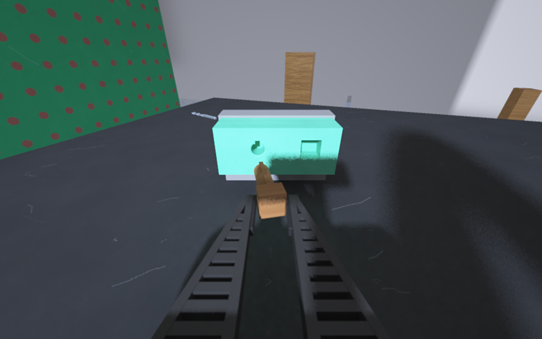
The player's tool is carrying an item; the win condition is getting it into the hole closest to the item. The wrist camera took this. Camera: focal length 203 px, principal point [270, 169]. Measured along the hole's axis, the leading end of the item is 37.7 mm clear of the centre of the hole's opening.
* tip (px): [261, 170]
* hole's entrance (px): [257, 149]
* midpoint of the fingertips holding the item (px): [271, 198]
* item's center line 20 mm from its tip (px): [266, 186]
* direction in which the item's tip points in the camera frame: [-0.20, -0.47, 0.86]
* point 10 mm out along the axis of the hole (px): [257, 154]
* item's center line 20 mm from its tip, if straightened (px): [259, 186]
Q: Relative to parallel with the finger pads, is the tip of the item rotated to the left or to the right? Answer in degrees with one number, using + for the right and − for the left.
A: -11
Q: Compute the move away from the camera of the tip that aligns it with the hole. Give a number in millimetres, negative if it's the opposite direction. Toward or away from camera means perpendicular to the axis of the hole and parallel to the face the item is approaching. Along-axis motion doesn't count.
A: 2
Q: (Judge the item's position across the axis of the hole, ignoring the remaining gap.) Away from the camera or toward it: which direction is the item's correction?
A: Away from the camera.
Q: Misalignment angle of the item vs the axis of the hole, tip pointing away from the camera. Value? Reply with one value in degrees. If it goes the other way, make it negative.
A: 2
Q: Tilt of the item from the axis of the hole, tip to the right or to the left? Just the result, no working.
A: left
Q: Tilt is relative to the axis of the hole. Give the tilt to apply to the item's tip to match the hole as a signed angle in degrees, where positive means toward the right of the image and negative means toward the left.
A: +11°
